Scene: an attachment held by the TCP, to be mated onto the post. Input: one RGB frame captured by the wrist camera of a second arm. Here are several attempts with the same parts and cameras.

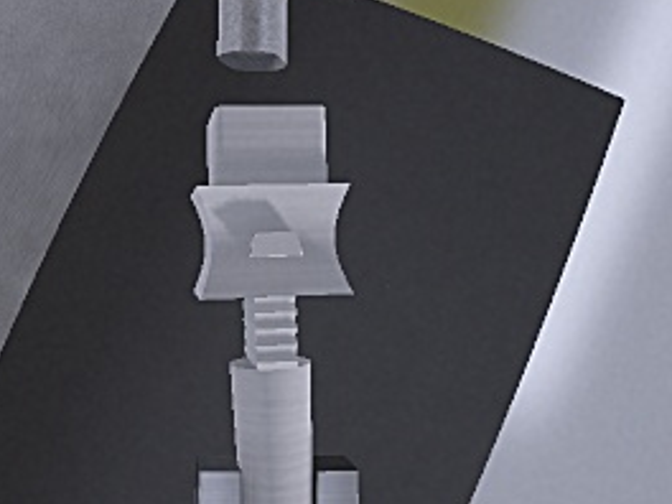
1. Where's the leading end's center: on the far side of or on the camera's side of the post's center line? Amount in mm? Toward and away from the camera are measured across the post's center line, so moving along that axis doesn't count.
4 mm to the far side
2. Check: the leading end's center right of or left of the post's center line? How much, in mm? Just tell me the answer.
2 mm right
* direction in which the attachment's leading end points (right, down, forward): [-0.03, -1.00, -0.03]

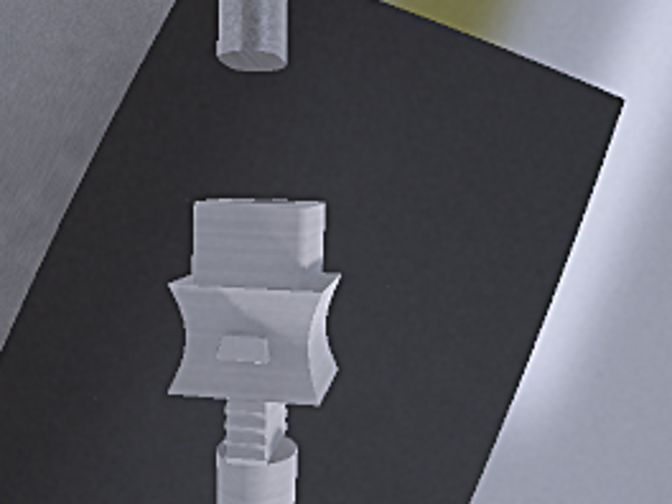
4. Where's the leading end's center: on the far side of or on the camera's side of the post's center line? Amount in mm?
1 mm to the camera's side
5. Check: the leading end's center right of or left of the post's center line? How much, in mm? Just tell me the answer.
2 mm right
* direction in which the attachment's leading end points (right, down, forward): [0.04, -0.99, -0.11]

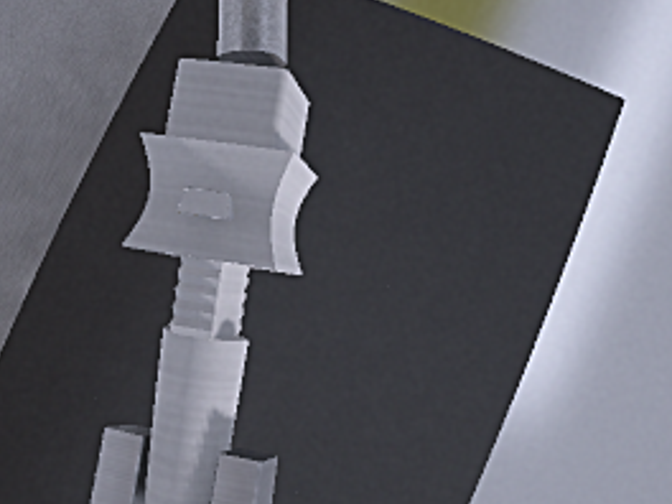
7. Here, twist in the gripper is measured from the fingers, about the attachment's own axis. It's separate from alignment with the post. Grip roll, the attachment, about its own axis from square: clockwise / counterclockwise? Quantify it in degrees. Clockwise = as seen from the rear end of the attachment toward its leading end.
3° clockwise
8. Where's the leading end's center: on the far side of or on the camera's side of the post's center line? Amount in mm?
2 mm to the camera's side
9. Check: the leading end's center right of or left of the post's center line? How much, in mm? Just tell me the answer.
1 mm left
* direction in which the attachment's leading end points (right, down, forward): [0.15, -0.99, 0.02]

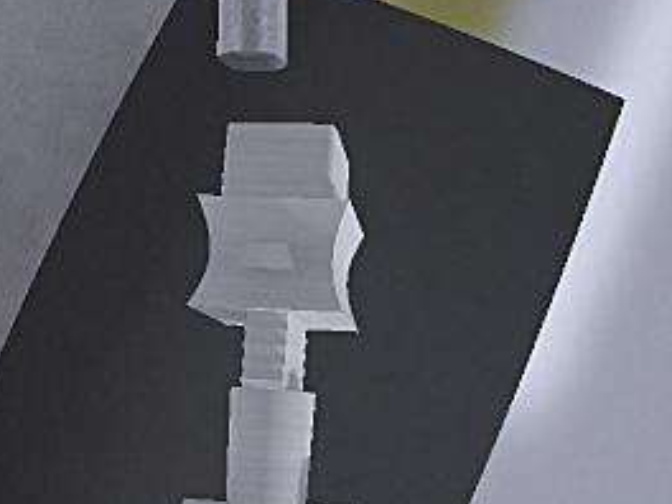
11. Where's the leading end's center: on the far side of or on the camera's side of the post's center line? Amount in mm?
6 mm to the far side
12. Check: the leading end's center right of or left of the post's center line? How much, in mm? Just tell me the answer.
7 mm right
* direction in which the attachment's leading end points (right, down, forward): [0.06, -0.98, 0.17]

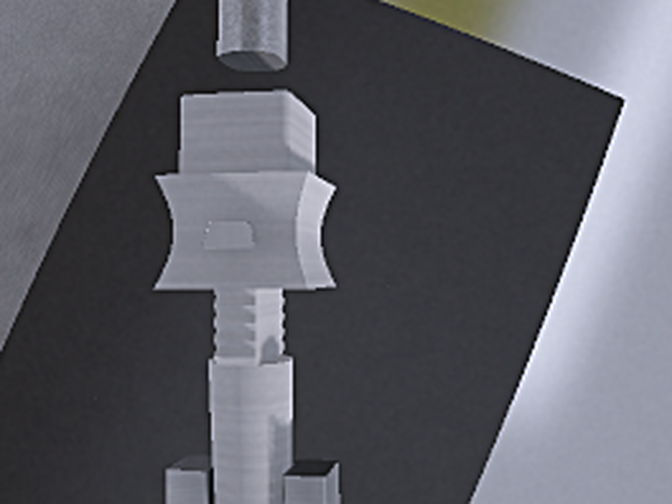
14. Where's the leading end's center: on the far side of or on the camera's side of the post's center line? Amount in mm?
0 mm
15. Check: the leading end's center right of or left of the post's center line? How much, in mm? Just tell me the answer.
0 mm
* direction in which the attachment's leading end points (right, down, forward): [0.00, -1.00, 0.00]

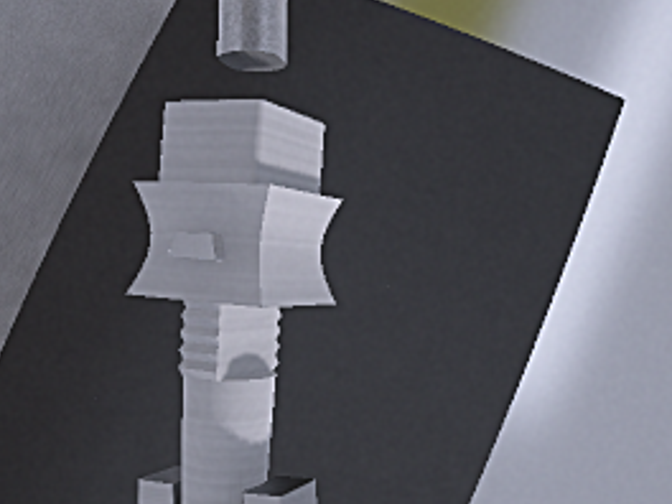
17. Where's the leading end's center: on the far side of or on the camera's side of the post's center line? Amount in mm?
4 mm to the camera's side
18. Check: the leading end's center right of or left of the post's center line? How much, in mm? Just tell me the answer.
1 mm left
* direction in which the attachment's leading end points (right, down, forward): [0.07, -1.00, -0.01]

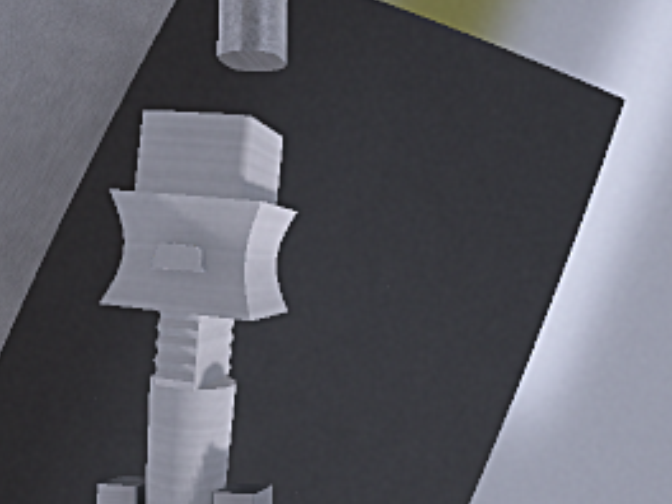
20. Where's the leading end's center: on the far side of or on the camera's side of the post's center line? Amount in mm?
2 mm to the camera's side
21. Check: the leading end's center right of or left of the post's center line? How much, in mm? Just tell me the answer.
6 mm left
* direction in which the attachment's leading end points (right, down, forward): [0.09, -1.00, -0.02]
